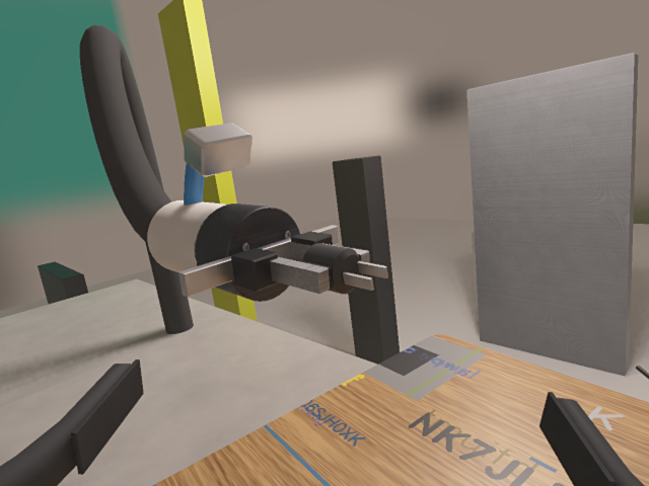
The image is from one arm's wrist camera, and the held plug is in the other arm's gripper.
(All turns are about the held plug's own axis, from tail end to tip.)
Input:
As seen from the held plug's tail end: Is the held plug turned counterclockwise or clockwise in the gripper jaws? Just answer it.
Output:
Clockwise
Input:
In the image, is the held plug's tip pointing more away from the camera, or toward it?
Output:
Toward
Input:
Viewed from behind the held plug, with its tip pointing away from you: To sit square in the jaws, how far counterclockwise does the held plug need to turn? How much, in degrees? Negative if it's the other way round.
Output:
+10.7
